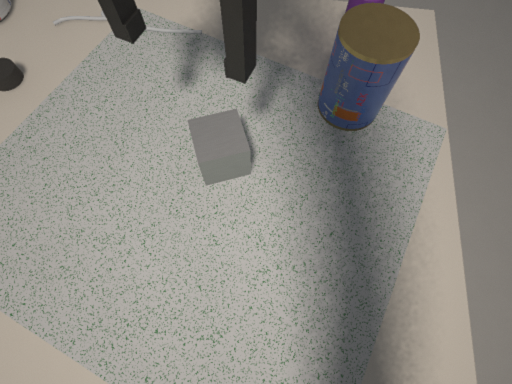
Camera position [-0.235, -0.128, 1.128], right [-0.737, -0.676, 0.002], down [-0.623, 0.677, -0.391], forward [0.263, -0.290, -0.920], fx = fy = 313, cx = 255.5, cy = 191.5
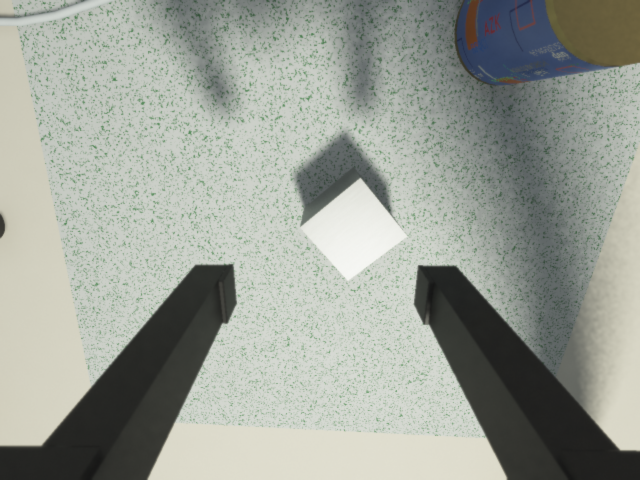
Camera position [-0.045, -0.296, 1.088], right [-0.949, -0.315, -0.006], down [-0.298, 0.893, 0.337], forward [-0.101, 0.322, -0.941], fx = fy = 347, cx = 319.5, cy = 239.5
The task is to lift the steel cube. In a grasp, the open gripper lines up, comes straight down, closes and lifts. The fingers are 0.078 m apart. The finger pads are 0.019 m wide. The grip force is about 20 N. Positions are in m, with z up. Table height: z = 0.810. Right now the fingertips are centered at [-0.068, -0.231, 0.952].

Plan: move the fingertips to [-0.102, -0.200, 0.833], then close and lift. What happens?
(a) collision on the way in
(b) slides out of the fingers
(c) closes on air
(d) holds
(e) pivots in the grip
b

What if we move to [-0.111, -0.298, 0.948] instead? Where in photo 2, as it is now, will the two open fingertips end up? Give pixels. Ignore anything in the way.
[382, 167] and [579, 167]

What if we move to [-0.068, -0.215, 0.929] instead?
[238, 290] and [390, 291]

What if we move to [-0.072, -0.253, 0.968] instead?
[248, 256] and [456, 257]

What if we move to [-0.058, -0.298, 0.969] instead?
[239, 122] and [480, 123]
